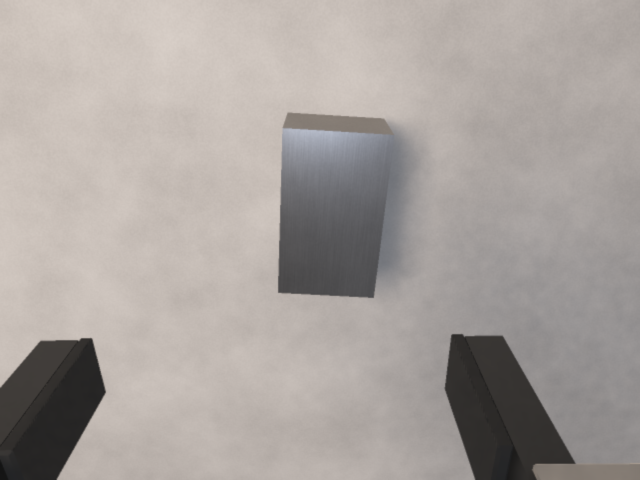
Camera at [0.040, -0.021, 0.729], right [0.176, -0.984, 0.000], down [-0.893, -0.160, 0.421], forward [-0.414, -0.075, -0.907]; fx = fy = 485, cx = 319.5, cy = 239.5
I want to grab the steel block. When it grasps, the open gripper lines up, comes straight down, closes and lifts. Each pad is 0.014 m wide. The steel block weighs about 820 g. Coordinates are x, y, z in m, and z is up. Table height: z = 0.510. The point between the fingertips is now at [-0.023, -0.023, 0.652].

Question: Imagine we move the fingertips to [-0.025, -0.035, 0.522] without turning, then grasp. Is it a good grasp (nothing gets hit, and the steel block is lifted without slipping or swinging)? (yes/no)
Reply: yes
